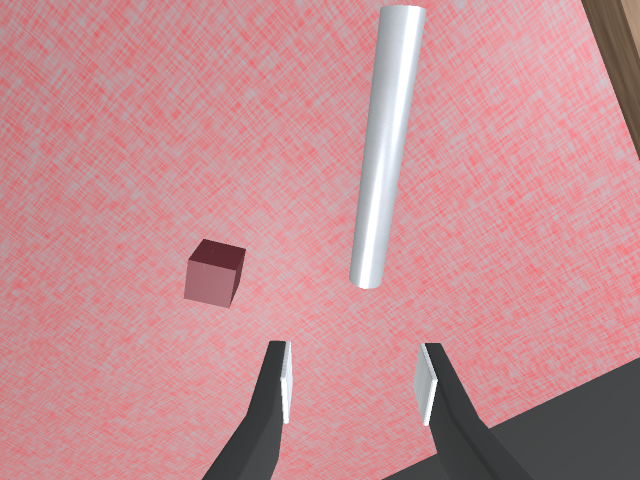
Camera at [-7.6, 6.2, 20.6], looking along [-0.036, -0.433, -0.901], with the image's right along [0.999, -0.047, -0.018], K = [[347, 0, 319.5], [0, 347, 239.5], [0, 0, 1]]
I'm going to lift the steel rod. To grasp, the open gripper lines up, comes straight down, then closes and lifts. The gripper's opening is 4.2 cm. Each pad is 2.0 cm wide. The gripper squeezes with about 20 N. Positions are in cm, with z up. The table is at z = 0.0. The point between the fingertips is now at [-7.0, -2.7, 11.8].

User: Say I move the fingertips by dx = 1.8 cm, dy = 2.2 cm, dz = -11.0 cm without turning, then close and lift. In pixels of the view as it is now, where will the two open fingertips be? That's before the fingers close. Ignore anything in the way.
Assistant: [335, 196] and [406, 196]

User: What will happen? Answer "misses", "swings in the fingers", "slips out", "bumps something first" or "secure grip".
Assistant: secure grip

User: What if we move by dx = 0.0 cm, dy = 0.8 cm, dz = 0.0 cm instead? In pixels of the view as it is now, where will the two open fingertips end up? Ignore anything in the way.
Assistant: [289, 344] and [417, 346]

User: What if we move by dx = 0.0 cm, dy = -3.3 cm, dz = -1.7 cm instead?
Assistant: [301, 389] and [400, 391]
